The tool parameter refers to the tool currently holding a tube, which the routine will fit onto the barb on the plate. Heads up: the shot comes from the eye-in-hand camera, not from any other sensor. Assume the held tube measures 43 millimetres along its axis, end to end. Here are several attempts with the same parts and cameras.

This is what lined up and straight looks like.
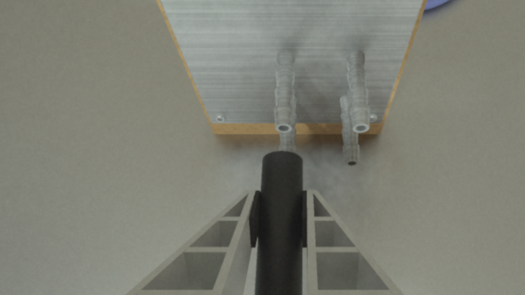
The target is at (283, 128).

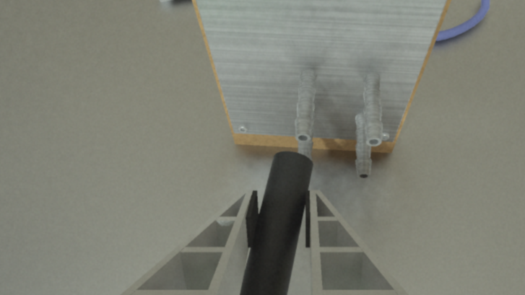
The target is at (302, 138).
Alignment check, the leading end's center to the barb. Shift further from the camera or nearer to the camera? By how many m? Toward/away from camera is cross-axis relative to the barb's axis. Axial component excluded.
Further, 0.0101 m
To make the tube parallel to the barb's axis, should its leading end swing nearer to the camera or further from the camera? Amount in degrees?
Further, 5°
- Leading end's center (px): (293, 160)
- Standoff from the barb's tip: 0.0155 m

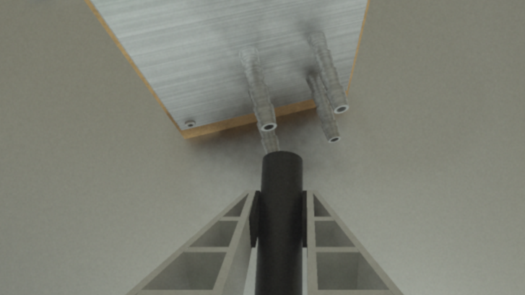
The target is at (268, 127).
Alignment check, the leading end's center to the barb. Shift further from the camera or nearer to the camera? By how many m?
Further, 0.0027 m
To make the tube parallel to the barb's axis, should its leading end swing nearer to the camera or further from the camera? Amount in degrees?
Nearer, 8°
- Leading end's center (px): (282, 160)
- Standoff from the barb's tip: 0.0134 m

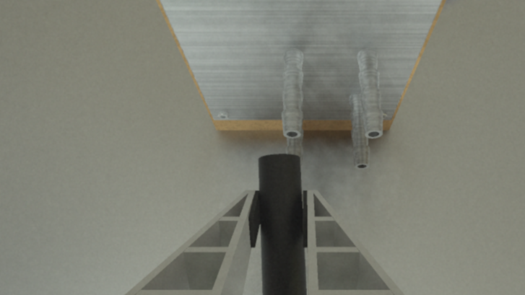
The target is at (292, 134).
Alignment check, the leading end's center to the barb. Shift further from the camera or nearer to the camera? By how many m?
Nearer, 0.0003 m
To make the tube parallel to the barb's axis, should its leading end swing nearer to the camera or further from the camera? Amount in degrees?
Further, 14°
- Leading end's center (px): (279, 157)
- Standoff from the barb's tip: 0.0078 m

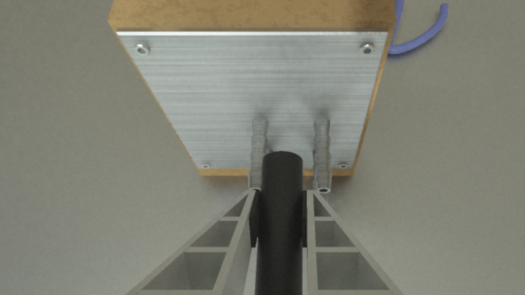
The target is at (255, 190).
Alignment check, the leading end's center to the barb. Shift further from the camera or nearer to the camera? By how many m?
Further, 0.0256 m
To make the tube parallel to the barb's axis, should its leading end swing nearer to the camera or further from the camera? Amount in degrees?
0°
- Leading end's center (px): (282, 160)
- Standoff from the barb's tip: 0.0001 m

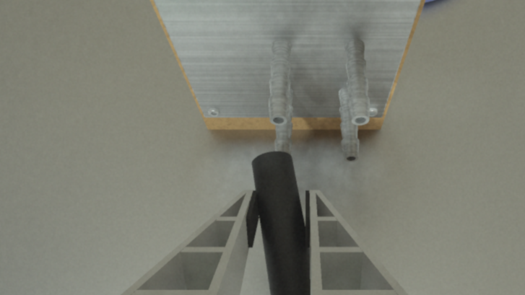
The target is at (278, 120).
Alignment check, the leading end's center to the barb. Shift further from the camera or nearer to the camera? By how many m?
Nearer, 0.0062 m
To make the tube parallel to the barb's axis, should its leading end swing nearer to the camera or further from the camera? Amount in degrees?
Further, 2°
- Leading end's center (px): (271, 160)
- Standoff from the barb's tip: 0.0104 m

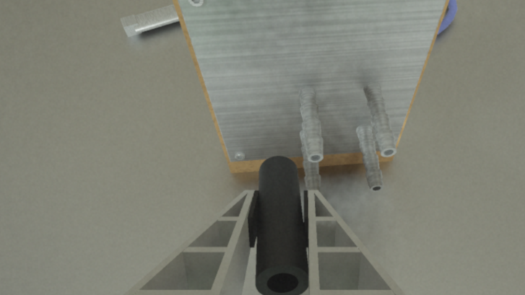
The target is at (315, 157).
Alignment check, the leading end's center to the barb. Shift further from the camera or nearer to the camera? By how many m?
Further, 0.0017 m
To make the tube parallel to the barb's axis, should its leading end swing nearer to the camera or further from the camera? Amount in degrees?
Nearer, 22°
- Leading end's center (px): (278, 171)
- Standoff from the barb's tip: 0.0050 m

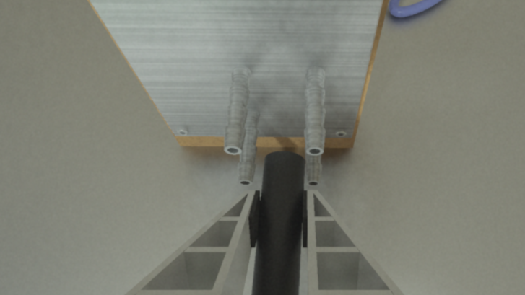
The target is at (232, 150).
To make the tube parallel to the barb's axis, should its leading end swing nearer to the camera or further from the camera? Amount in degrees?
Further, 2°
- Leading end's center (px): (284, 159)
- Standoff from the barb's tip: 0.0019 m
